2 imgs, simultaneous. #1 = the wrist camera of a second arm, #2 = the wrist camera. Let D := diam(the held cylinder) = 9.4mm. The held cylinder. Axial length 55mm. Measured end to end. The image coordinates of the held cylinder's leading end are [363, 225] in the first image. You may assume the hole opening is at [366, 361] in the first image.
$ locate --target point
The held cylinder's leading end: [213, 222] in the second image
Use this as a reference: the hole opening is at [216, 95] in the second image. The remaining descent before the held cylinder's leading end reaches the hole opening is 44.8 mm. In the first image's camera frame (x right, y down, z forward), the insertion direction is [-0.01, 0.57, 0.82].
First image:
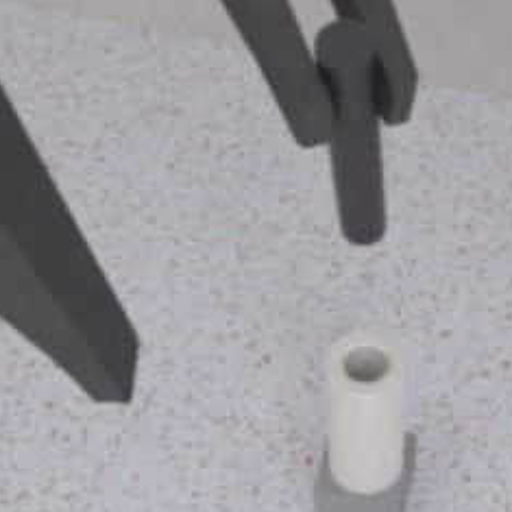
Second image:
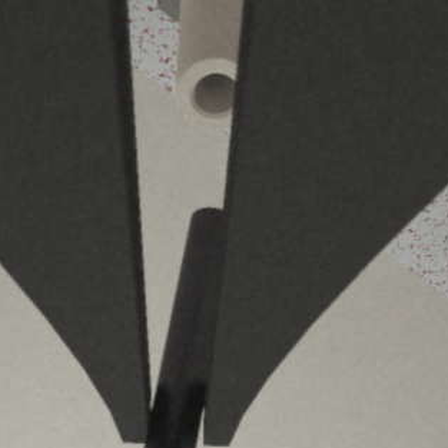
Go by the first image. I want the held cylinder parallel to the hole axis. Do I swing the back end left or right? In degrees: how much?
Right, 2.9 deg

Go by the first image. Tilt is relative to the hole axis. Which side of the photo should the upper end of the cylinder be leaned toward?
The right.

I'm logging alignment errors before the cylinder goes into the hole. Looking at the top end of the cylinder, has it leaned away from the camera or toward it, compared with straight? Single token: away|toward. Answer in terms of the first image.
toward

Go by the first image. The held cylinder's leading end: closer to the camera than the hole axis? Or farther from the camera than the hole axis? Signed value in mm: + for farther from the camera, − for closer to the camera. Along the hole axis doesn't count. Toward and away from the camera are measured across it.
0
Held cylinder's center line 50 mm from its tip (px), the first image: [346, 63]
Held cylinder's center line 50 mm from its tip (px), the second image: [170, 446]
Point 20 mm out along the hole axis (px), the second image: [215, 148]
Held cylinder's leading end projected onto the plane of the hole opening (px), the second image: [214, 93]
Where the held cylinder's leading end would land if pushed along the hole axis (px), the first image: [363, 360]

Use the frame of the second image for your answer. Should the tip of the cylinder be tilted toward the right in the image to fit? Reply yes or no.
no

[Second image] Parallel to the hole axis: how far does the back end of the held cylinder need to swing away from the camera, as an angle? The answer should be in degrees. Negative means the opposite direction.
-11.8

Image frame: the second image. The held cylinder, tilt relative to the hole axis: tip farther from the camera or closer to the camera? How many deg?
Closer, 11.8 deg
